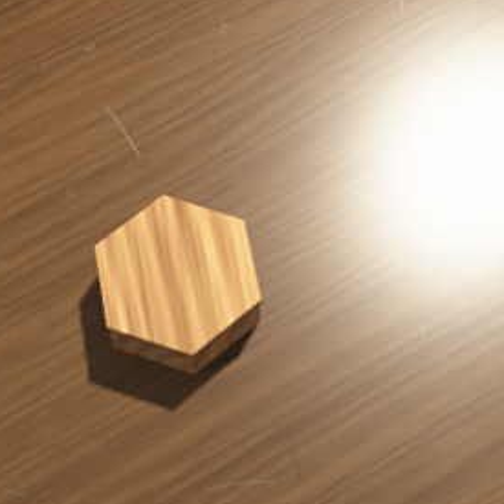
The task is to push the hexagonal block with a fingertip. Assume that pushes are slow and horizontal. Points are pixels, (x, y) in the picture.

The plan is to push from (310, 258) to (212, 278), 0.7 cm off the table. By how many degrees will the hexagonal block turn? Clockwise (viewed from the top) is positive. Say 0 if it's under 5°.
0

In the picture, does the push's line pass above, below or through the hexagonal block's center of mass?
Through it

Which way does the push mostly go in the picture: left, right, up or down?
left
